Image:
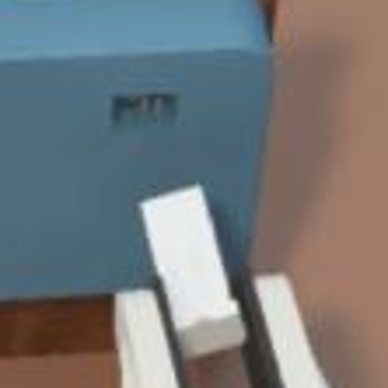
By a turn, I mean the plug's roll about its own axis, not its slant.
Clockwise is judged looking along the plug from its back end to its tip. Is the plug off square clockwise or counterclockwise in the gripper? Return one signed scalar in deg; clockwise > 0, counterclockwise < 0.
-17
